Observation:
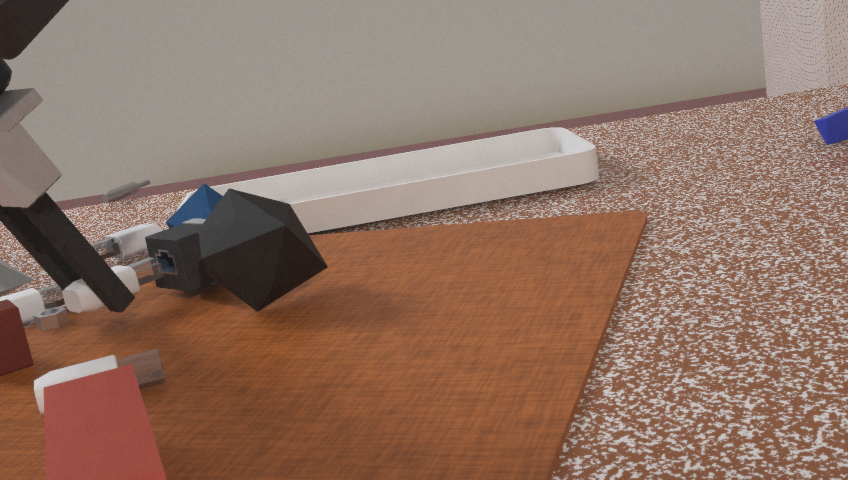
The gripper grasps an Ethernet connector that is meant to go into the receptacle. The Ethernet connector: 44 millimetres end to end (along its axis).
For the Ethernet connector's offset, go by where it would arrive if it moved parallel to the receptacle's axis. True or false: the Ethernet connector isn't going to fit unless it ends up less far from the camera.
True
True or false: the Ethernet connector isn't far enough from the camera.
False
